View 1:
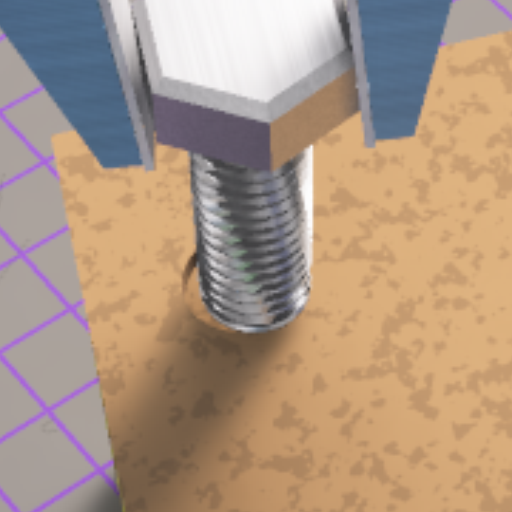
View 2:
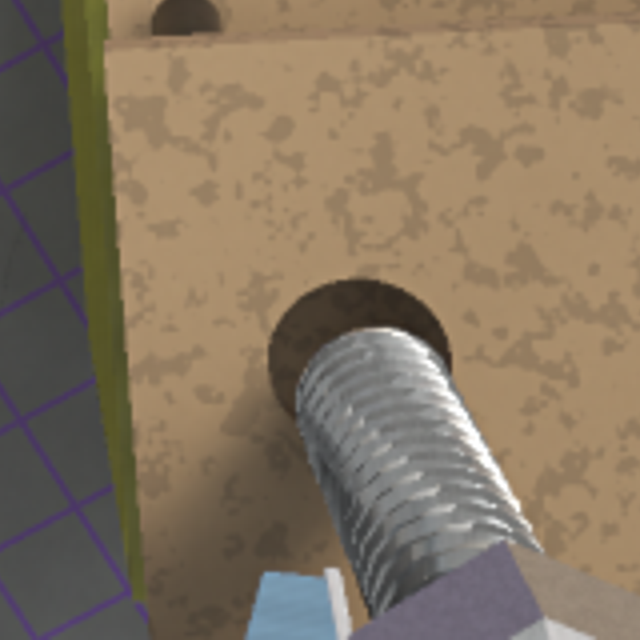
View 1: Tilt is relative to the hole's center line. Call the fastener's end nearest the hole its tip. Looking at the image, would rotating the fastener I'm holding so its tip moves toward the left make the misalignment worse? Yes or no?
Yes

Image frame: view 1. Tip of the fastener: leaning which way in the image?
Left

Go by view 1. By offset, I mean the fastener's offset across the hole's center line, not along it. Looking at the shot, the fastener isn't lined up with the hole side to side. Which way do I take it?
Left

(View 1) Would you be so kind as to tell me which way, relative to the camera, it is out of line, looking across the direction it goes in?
Toward the camera

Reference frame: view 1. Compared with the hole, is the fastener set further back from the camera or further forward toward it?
Further forward
